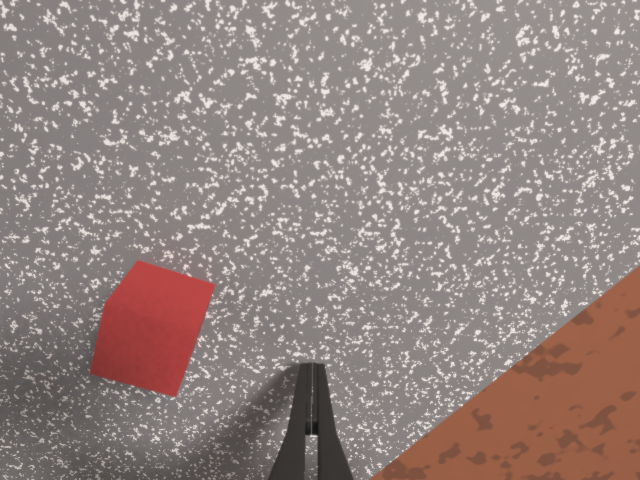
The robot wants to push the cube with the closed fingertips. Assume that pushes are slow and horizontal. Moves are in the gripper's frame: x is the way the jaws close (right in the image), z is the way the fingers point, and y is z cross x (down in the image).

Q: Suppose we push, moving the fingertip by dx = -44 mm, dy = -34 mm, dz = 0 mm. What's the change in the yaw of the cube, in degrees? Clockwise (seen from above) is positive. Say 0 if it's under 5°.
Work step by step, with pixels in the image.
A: The push goes from [312, 369] to [177, 285].
In the image, it goes mostly left.
The center of mass is at [156, 326]. Projected to the push's height, it's at [162, 315].
The push's line passes above the center of mass.
Pushing left, above the center of mass, turns it counterclockwise.
Answer: -44
